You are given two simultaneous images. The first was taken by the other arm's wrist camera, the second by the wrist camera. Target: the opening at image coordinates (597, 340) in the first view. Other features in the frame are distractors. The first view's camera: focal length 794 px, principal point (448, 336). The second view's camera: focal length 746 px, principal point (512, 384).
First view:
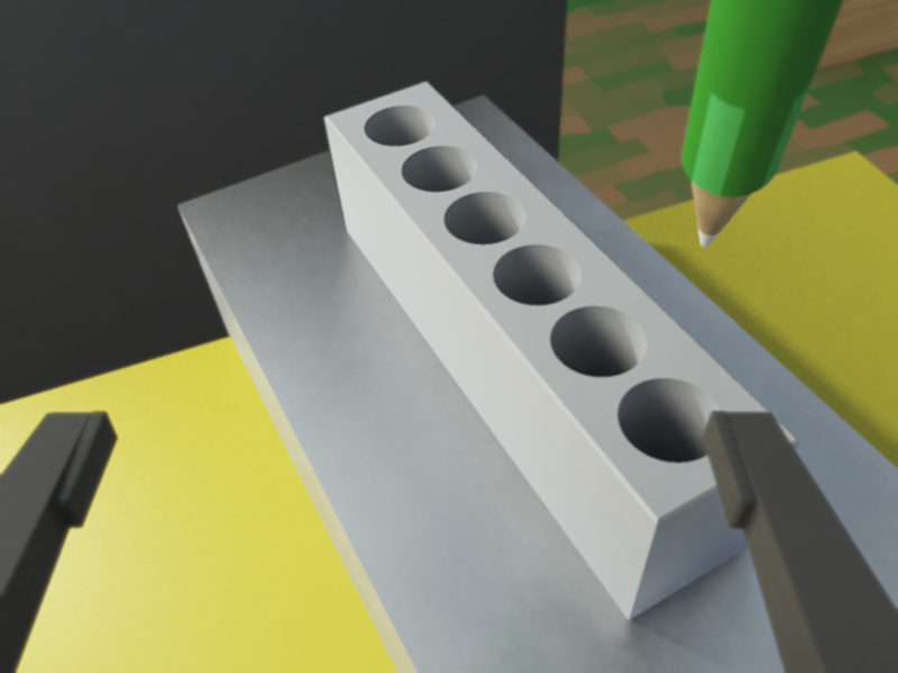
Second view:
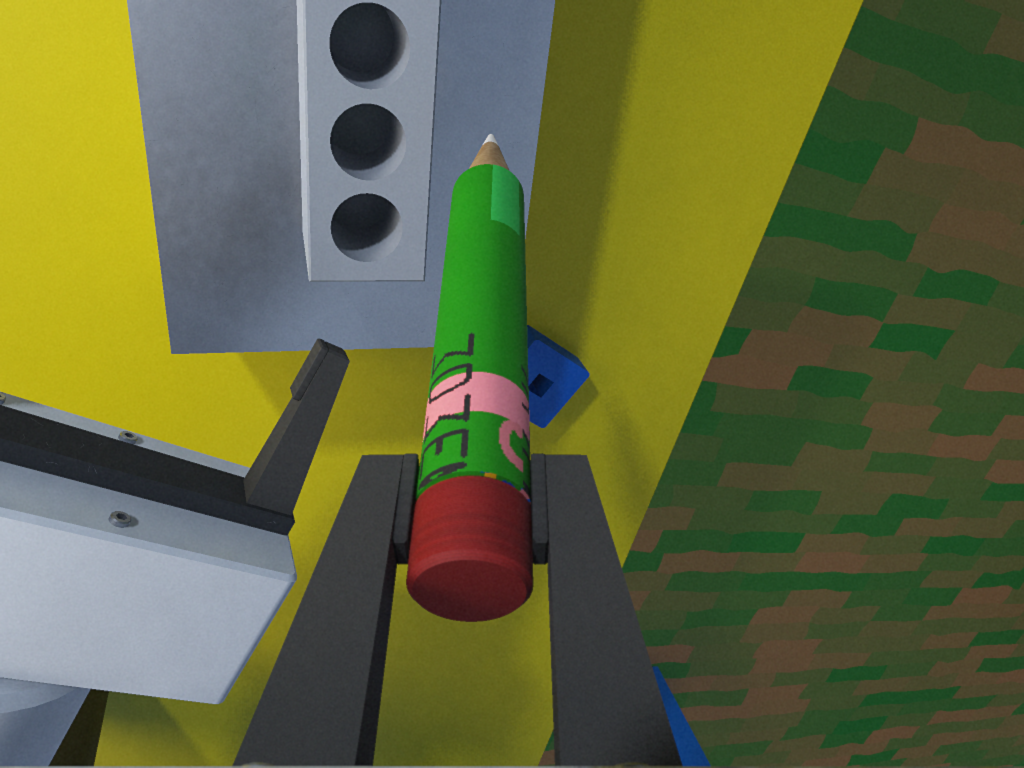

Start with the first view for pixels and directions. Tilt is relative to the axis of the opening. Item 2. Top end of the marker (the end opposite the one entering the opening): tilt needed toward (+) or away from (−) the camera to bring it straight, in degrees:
-20°
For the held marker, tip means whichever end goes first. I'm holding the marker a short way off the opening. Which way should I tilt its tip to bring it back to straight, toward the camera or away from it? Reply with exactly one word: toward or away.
toward
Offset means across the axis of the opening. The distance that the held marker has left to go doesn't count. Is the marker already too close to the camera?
No
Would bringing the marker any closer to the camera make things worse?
No
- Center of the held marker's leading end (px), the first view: (704, 243)
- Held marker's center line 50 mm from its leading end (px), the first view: (744, 108)
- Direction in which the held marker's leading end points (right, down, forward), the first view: [0.15, 0.38, 0.91]
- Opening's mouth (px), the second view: (368, 142)
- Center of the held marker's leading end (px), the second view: (491, 137)
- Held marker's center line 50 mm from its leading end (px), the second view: (486, 228)
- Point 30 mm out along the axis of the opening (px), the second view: (382, 170)
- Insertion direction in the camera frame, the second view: [-0.27, -0.50, 0.82]
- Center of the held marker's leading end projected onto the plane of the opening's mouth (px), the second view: (483, 130)
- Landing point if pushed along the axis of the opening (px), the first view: (698, 271)
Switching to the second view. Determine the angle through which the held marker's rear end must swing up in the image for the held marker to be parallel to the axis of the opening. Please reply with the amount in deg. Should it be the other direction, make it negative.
12
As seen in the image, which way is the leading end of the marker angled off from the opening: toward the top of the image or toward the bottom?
top
